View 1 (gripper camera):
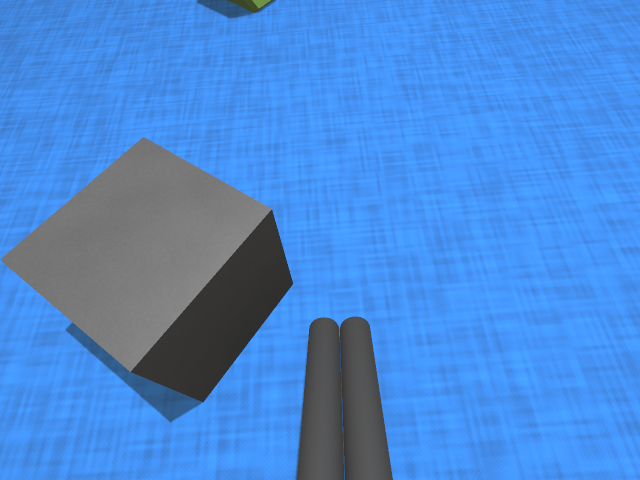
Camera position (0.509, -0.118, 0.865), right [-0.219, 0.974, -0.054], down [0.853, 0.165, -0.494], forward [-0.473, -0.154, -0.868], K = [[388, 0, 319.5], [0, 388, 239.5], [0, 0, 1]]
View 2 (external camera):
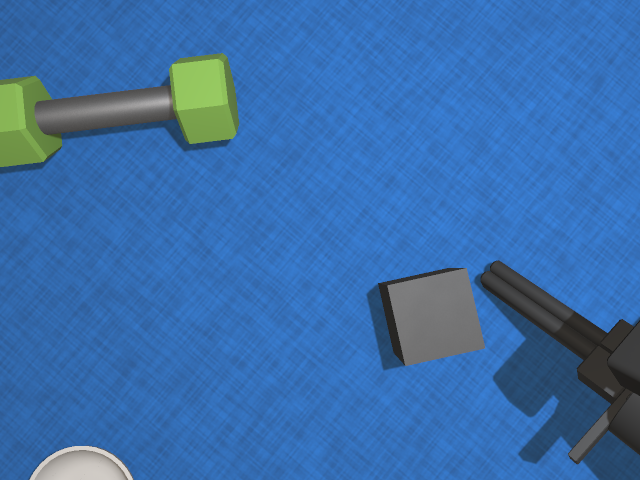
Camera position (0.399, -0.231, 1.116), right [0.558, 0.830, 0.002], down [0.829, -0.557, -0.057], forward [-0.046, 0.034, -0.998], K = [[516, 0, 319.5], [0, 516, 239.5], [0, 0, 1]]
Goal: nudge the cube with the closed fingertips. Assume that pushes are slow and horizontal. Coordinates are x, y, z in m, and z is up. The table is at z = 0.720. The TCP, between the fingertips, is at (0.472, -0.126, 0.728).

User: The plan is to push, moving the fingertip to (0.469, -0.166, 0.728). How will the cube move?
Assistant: It slides along with almost no turn.
